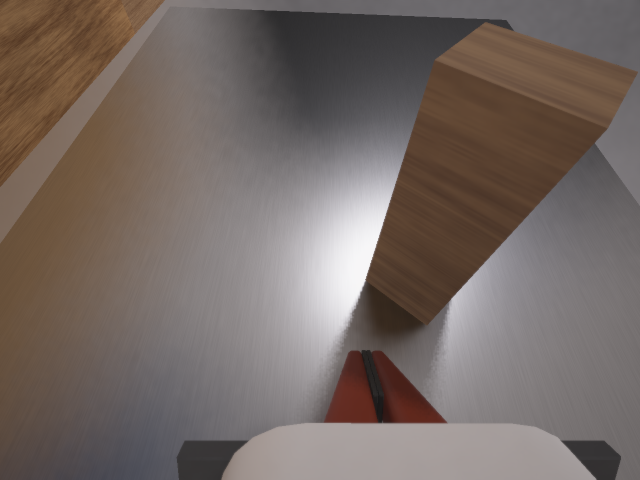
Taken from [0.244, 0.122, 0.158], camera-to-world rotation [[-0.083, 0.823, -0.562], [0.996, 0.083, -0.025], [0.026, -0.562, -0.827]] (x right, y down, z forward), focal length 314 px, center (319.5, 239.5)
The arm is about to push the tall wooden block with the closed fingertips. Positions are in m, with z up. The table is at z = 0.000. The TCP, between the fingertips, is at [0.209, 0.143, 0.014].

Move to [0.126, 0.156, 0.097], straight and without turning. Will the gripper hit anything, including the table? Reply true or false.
true

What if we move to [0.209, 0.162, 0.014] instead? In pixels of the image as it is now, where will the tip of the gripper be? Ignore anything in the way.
[408, 366]

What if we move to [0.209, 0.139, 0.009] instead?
[355, 364]

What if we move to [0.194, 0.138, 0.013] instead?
[355, 329]
